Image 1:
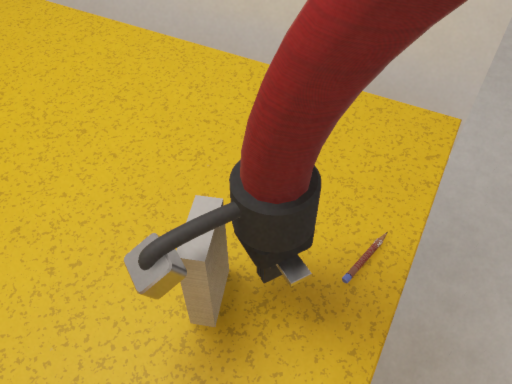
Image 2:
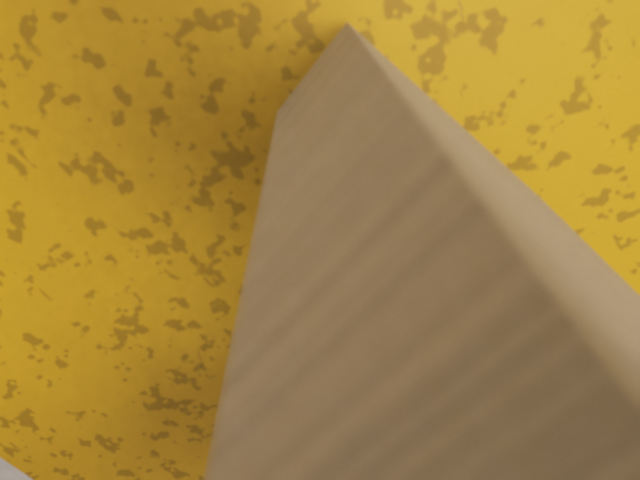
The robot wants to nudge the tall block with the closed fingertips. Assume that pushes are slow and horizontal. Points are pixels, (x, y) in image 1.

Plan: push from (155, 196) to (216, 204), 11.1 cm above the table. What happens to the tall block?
It starts to tip over.
